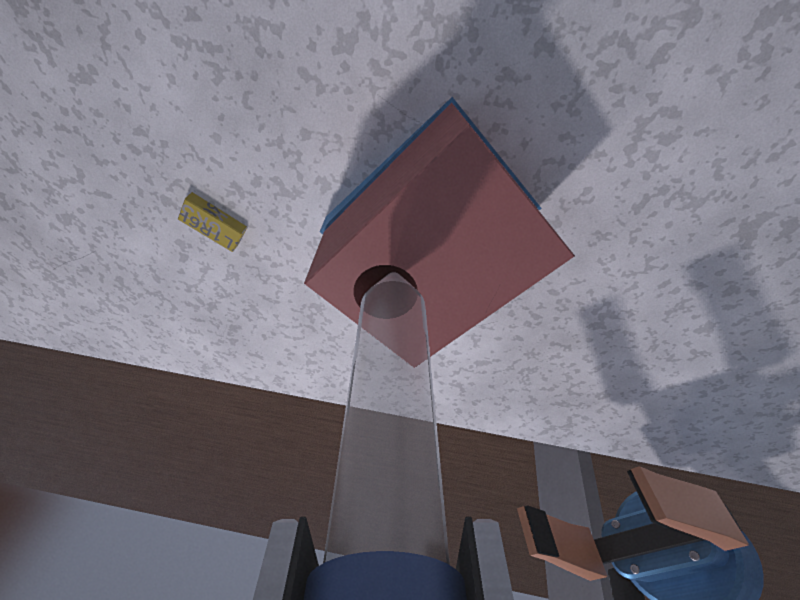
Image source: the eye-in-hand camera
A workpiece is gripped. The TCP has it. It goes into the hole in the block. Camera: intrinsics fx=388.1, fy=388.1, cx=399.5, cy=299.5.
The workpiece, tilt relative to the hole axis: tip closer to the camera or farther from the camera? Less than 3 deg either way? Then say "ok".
ok

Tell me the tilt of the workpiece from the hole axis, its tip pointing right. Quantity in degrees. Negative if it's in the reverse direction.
0.0

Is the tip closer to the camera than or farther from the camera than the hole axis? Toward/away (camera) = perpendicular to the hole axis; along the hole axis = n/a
closer

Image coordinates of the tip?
(393, 278)

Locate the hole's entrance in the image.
(385, 293)

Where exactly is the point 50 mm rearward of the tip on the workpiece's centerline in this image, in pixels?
(391, 365)

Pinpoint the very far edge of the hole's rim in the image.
(384, 318)

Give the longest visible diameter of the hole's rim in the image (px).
64 px

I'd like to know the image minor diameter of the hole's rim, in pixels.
54 px

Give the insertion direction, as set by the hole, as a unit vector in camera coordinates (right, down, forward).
[0.00, -0.56, 0.83]

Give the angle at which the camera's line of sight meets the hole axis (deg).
33.2 deg

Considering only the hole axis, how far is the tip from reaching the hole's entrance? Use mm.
2.8 mm

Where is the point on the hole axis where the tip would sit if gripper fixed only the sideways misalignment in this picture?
(385, 296)

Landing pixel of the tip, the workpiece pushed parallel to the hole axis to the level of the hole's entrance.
(393, 275)
